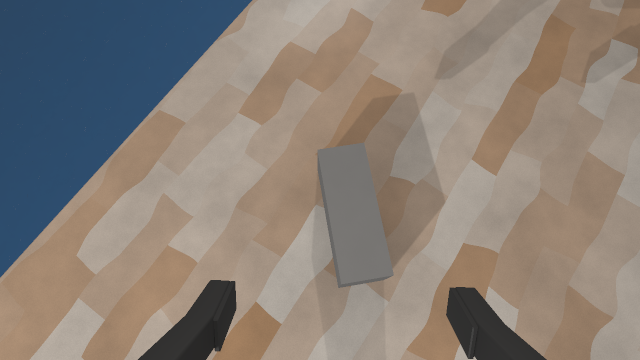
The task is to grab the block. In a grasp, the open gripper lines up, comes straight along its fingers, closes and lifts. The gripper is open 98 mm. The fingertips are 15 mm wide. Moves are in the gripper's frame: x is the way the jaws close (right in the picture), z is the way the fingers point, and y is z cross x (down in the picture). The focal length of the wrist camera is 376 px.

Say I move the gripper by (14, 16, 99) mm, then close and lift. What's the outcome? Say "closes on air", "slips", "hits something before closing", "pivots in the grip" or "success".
success

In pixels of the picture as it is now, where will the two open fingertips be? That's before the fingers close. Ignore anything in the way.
(287, 237) and (421, 241)
